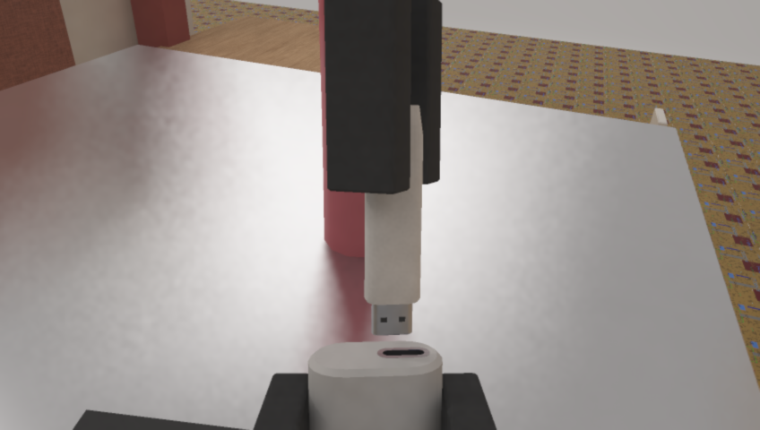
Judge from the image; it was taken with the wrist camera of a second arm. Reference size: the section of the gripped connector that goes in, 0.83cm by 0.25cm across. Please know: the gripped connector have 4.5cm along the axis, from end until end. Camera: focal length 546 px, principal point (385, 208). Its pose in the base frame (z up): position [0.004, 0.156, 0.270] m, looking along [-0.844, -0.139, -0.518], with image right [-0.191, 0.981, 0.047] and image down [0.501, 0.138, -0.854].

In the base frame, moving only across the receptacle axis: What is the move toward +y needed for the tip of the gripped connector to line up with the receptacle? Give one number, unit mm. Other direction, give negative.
2.3
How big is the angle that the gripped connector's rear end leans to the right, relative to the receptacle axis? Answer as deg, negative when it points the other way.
0.4
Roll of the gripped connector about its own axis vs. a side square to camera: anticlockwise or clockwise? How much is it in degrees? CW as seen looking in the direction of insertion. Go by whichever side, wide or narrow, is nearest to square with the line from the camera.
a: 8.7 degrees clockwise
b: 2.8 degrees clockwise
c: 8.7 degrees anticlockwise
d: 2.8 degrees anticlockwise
c
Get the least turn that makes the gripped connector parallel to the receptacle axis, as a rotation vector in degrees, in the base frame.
[0, 1, 0]
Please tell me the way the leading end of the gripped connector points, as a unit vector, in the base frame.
[0.38, 0.11, -0.92]
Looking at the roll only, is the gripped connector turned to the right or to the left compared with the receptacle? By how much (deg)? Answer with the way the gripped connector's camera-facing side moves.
3.5 degrees right
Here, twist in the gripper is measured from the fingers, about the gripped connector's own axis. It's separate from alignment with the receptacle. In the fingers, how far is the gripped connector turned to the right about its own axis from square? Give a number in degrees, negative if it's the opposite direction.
31.7
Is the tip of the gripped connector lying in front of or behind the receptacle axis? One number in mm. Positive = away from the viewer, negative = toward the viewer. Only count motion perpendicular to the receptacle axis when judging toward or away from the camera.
-0.6
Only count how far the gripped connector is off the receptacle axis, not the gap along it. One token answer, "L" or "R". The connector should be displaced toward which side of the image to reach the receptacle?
R
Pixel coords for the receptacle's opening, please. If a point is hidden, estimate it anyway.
(403, 352)
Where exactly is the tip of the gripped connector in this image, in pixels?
(391, 333)
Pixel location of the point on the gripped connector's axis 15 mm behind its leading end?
(392, 261)
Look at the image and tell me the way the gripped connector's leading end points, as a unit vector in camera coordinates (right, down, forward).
[-0.01, 0.99, 0.14]
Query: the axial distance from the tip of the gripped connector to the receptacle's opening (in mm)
4.4
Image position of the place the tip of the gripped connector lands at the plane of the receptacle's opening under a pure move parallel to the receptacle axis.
(391, 353)
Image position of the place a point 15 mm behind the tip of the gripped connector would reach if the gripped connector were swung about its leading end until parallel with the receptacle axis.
(392, 261)
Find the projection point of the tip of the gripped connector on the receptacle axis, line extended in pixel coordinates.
(403, 332)
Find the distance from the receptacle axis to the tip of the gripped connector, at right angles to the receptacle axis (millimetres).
2.5
